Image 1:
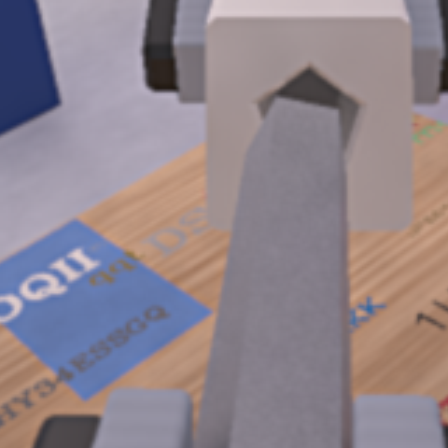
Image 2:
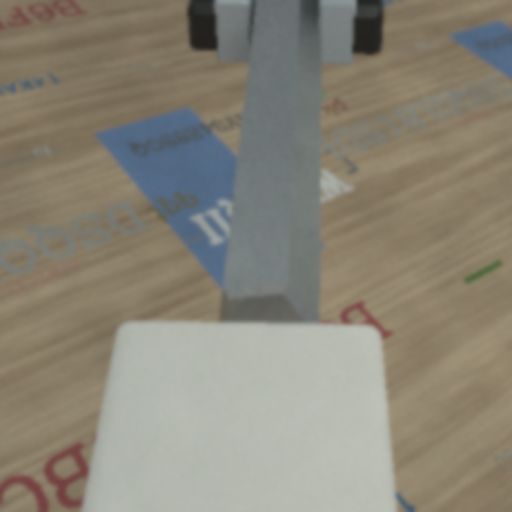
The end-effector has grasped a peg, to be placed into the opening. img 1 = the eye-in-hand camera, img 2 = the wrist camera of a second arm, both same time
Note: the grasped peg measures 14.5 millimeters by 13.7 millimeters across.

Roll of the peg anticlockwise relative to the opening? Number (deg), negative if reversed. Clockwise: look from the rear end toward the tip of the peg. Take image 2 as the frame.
24.9

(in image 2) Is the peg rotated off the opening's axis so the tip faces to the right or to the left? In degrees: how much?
1.4° left

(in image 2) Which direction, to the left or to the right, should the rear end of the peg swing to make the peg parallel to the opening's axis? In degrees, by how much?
1.4° left

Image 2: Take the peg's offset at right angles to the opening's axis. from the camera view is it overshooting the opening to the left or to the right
to the right

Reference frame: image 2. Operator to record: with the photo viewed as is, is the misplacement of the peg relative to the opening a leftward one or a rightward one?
Rightward

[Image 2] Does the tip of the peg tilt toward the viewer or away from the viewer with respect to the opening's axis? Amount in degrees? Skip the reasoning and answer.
0.8° away

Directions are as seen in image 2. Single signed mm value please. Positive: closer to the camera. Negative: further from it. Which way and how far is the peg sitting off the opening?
1.9

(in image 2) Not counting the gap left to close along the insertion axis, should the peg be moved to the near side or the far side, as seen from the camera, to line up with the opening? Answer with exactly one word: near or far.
far

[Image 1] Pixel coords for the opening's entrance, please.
[308, 123]

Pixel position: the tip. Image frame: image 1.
[299, 143]

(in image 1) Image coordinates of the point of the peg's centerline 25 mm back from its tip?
[293, 228]

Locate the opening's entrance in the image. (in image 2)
[250, 409]

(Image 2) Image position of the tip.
[264, 321]

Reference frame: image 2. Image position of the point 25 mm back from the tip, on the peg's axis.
[273, 187]

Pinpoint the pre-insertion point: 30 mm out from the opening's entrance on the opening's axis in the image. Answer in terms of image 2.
[259, 227]

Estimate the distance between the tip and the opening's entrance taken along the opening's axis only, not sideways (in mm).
11.5

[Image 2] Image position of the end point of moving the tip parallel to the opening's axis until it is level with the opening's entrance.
[261, 400]

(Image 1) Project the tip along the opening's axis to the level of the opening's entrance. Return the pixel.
[299, 111]

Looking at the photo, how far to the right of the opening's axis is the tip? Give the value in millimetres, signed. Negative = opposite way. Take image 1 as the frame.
-1.3

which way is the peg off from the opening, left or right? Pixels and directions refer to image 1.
left
